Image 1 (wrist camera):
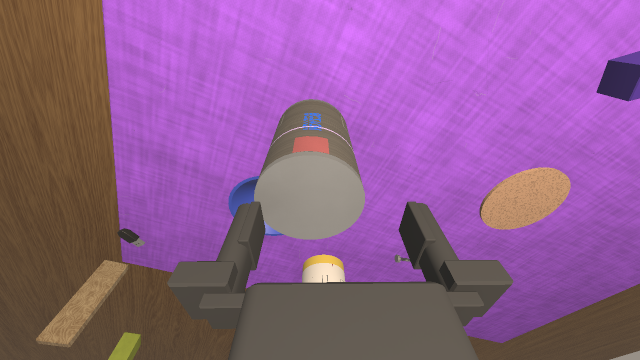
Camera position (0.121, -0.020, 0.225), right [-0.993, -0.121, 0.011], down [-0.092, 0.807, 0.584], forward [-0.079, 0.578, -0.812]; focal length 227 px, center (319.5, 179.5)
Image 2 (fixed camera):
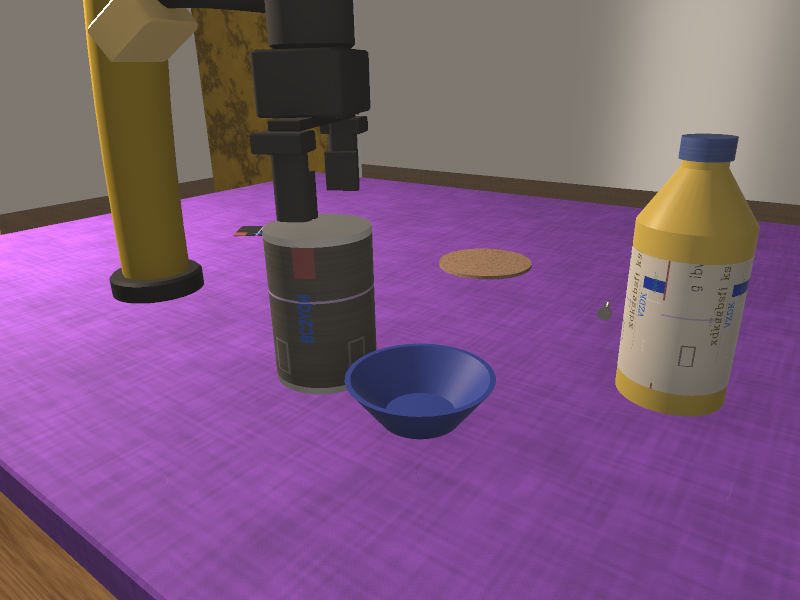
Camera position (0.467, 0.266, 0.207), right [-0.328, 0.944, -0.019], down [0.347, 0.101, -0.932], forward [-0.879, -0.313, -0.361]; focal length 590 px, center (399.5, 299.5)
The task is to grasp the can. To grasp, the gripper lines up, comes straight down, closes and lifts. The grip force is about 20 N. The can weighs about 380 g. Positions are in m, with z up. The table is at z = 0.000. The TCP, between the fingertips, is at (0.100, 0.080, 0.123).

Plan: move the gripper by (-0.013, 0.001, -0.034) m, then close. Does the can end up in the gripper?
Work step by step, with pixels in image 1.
Open fingertips: (289, 186) and (404, 186)
Their height above the table: 0.089 m
Way in: a finger hits the can at (283, 199).
Answer: No

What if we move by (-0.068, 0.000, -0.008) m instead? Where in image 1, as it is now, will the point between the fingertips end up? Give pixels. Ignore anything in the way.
(431, 215)

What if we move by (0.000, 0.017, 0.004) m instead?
(329, 239)

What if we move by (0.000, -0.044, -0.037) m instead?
(340, 126)

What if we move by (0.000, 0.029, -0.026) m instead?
(325, 219)

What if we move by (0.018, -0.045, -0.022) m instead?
(311, 132)

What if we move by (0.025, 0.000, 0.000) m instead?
(293, 213)

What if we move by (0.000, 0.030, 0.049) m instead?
(329, 323)

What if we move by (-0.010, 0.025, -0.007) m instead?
(341, 234)
